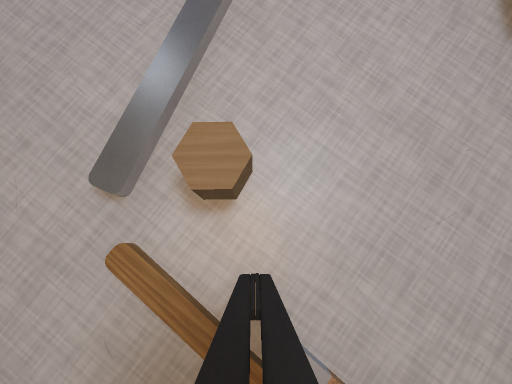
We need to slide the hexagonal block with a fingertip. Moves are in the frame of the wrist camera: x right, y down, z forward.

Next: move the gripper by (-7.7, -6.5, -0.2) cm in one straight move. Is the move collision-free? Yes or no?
Yes
